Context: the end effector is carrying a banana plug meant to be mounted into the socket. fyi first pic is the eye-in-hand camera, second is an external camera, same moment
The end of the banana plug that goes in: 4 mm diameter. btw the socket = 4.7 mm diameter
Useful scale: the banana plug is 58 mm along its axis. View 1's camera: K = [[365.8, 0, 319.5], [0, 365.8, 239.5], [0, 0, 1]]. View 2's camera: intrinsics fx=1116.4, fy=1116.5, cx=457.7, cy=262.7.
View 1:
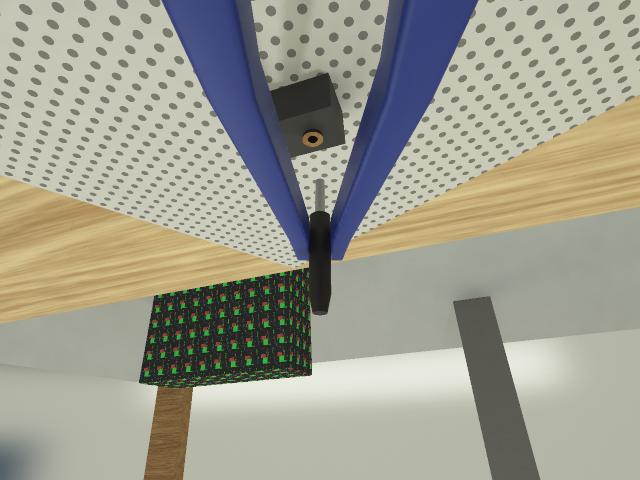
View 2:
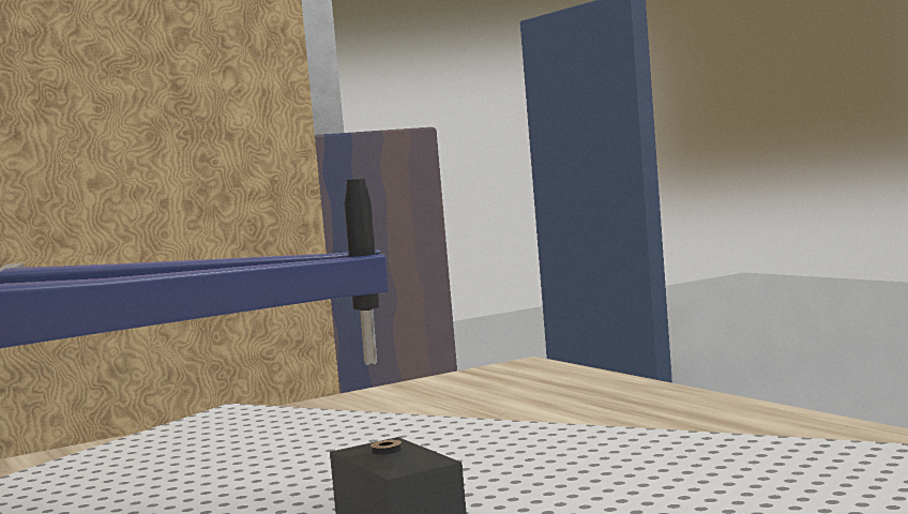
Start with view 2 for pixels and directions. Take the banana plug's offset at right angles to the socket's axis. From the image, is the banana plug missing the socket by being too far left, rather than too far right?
Yes
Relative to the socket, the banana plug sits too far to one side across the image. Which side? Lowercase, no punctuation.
left
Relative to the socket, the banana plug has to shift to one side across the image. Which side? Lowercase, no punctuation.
right
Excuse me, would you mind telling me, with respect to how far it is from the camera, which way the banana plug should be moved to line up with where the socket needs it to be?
Nearer the camera
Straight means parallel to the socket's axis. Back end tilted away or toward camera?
toward
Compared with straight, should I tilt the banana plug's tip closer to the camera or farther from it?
Closer to the camera.
